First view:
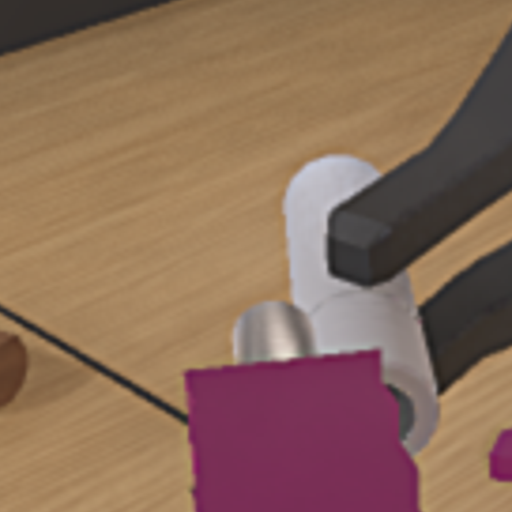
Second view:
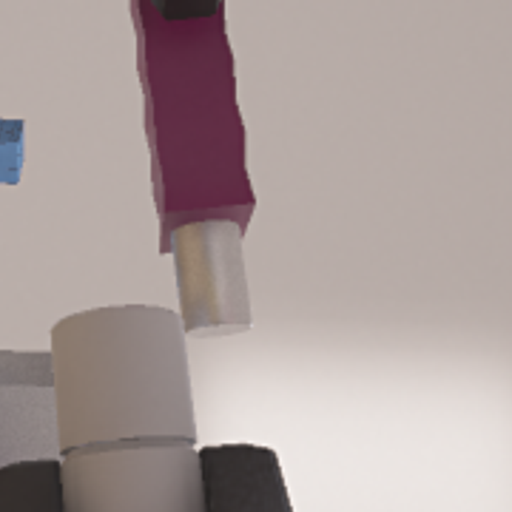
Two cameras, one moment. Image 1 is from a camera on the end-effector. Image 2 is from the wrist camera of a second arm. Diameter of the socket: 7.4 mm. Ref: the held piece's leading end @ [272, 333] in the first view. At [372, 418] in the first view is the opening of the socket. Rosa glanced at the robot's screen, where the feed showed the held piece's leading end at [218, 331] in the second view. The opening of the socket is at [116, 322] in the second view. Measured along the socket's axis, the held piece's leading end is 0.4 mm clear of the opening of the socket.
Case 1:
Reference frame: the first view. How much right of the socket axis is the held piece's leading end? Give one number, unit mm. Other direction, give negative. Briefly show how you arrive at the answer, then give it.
Leading end at [272, 333], socket at [372, 418]
Gap along the axis ≈ 0.4 mm
Pushed straight in, it lands at [272, 331]
Its miss has a component of 89.1 px left
Scale that way ≈ 11.97 px/mm
Offset = 89.1 / 11.97 = 7.4 mm
=> -7.4
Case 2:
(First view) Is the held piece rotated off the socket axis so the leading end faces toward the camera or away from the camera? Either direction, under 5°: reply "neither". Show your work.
If it were straight, the held piece would be seen about 33° from end-on
It's seen about 33° from end-on
Its tail end leans 33 - 33 = 0°
=> neither
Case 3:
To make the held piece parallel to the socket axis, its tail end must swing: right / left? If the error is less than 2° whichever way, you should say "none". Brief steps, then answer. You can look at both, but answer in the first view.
Leading end at [272, 333]
20 mm back along its center line: [302, 491]
If it were straight, that would be at [282, 490]
The difference has a component of 19.3 px right
At about 14.49 px/mm, that's 19.3 / 14.49 = 1.3 mm
Its tail end leans asin(1.3 / 20) = 4° that way, so its leading end points left
=> left
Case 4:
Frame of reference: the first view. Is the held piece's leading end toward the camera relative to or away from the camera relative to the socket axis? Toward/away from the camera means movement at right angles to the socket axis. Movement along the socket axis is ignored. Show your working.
The first view: leading end at [272, 333], socket at [372, 418]
The second view: leading end at [218, 331], socket at [116, 322]
Let g be the gap along the axis, d the offset away from the first view's camera, and s the offset to the right in the first view
s ≈ -7.4 mm
In the first view it looks -8.0 mm out along the axis: 0.6 g + 0.8 d + 0.04 s = -8.0
In the second view it looks -1.7 mm out along the axis: 0.97 g + 0.01 d + 0.26 s = -1.7
Solving: g = 0.3 mm, d = -9.9 mm
=> toward
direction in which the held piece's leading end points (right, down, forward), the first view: [-0.08, -0.48, 0.87]
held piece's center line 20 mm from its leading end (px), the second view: [191, 135]
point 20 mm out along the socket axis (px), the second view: [95, 118]
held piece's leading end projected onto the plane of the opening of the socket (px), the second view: [218, 334]
